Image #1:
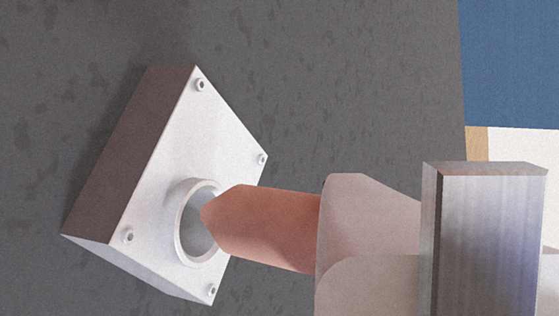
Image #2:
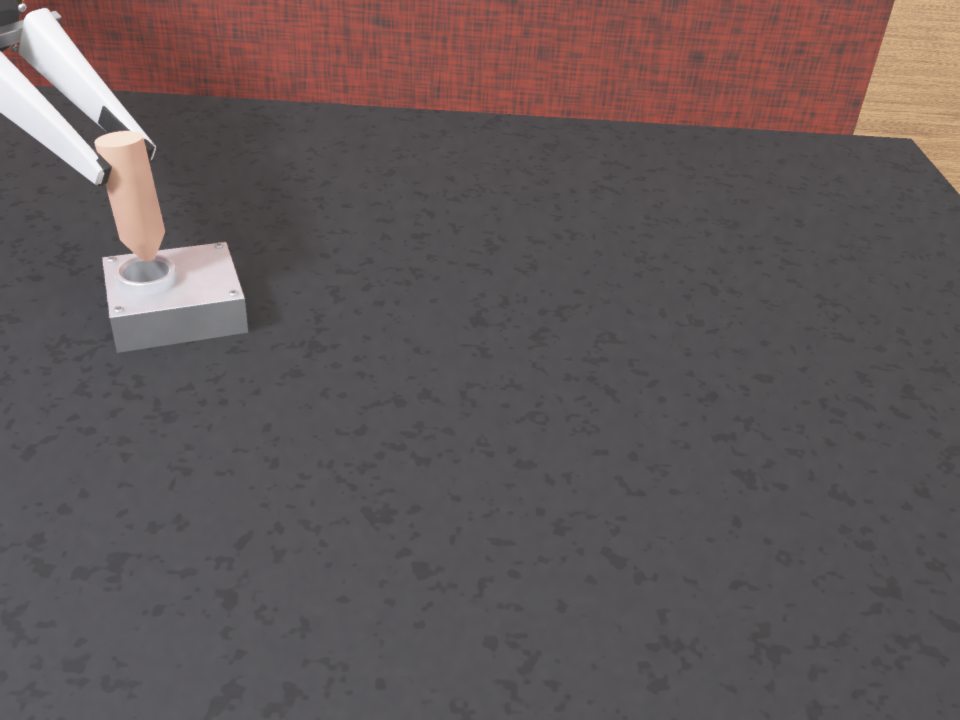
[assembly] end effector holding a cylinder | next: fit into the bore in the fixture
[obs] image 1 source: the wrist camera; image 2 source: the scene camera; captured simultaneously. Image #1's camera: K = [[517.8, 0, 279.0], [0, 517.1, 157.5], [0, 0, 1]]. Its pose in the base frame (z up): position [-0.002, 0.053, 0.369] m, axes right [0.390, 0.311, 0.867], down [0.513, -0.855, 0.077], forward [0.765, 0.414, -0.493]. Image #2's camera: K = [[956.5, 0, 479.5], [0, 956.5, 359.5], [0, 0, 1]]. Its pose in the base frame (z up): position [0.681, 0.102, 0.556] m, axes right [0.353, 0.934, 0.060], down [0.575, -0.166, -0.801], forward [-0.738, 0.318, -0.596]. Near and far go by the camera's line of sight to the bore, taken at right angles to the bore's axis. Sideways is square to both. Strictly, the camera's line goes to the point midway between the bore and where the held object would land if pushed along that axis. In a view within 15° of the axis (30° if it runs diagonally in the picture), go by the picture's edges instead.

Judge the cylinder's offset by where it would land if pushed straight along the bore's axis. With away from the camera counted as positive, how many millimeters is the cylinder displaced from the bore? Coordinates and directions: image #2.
5.7 mm
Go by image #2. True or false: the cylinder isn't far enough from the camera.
False
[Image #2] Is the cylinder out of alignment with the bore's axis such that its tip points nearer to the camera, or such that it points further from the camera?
nearer
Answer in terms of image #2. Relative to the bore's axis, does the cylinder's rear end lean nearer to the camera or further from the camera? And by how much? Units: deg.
further, 6°
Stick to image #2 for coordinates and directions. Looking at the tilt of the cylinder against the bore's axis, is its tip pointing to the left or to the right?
right
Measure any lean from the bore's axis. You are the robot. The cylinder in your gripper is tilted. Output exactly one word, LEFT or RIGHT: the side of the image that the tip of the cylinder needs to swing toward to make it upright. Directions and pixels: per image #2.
LEFT
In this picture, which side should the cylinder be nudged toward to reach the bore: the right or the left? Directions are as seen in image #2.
It should be nudged toward the left.
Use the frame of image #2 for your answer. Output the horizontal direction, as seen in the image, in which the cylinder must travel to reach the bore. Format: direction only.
left
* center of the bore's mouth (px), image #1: x=205, y=224
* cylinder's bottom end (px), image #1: x=207, y=213
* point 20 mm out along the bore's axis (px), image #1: x=247, y=231
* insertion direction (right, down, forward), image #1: [-0.87, -0.08, 0.49]
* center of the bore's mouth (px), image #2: x=145, y=268
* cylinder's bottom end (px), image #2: x=148, y=258
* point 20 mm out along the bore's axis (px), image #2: x=140, y=239
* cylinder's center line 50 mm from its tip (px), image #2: x=129, y=180
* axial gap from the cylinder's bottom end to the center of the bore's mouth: 3.5 mm
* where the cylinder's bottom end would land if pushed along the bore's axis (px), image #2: x=149, y=263
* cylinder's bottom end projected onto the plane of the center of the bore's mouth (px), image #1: x=200, y=211
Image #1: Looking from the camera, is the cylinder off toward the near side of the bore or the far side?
Near side
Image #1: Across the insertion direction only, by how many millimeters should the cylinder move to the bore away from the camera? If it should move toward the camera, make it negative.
+4.5 mm
